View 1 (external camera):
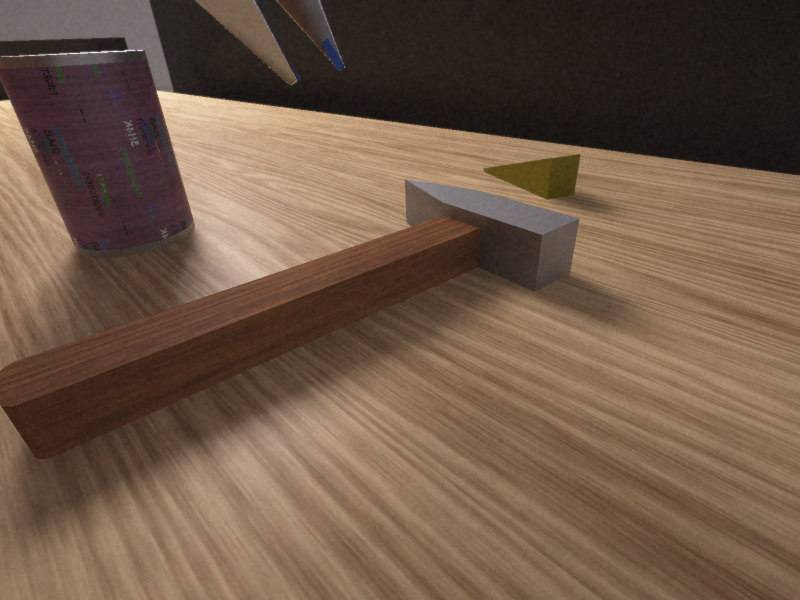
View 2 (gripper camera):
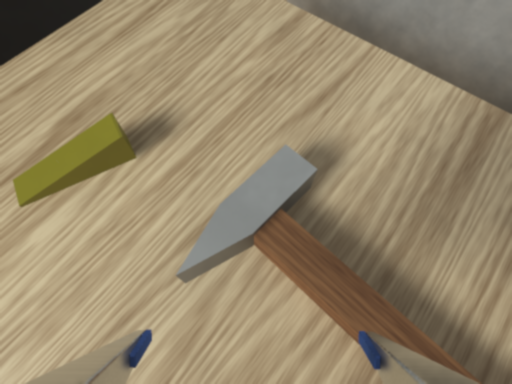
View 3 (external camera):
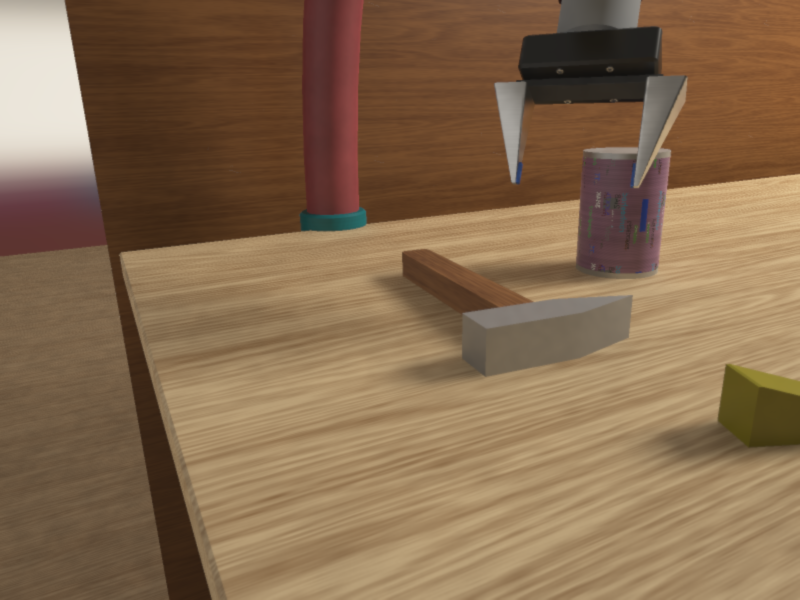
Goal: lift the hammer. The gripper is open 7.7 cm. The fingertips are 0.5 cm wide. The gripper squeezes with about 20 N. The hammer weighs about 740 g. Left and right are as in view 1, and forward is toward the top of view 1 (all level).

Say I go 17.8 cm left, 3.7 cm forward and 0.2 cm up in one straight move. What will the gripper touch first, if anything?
The can
